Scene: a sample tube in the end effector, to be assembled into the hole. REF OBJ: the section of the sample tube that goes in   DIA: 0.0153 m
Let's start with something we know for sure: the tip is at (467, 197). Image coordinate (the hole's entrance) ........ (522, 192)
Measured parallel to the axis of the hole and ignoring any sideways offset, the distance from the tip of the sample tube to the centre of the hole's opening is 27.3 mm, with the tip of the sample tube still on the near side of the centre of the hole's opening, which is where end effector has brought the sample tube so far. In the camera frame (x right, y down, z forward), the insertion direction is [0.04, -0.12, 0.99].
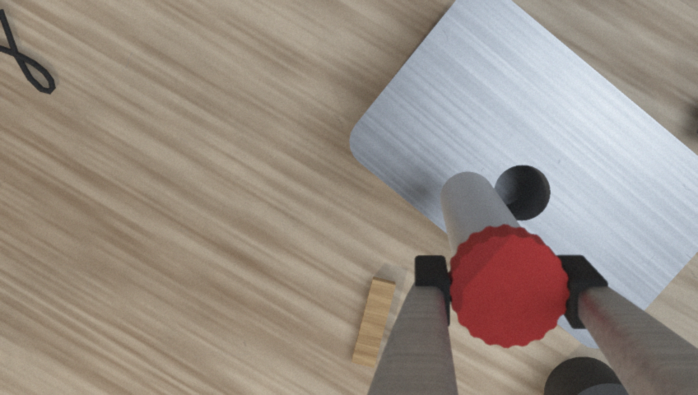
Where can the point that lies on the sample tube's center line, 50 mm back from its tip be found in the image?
(484, 237)

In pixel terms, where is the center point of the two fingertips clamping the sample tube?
(498, 276)

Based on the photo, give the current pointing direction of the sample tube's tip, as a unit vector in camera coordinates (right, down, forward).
[0.08, -0.17, 0.98]

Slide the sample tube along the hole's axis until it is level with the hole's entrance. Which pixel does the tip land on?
(457, 188)

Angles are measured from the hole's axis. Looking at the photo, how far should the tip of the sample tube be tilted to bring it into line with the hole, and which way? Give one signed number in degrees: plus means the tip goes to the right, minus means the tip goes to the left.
-2°

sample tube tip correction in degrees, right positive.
-2

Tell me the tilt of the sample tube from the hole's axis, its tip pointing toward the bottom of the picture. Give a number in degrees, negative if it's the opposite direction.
-3

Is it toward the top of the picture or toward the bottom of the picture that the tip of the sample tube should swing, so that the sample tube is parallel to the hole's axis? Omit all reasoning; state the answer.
Down

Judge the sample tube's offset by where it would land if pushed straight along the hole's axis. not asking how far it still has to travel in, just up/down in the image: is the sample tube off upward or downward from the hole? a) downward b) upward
b

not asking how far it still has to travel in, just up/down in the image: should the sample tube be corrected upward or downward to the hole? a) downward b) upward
a
